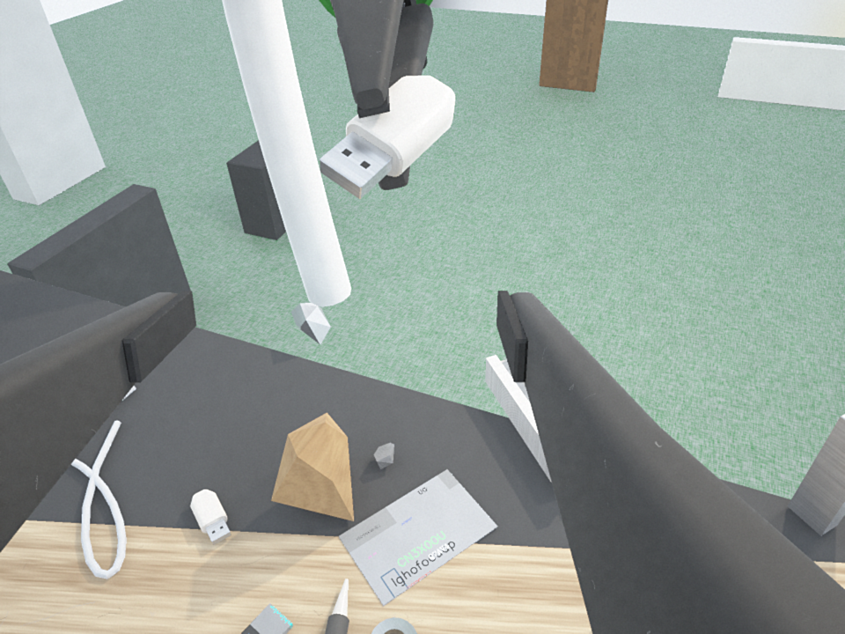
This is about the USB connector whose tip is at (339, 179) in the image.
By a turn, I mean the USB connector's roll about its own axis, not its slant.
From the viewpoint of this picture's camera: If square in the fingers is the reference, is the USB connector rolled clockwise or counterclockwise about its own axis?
Clockwise
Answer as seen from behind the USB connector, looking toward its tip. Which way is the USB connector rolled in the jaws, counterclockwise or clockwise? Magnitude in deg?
26 degrees counterclockwise
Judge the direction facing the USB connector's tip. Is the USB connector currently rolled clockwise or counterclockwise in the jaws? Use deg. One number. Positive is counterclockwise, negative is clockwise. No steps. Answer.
-26
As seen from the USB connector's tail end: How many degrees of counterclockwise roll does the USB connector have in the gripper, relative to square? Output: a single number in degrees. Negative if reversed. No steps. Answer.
+26
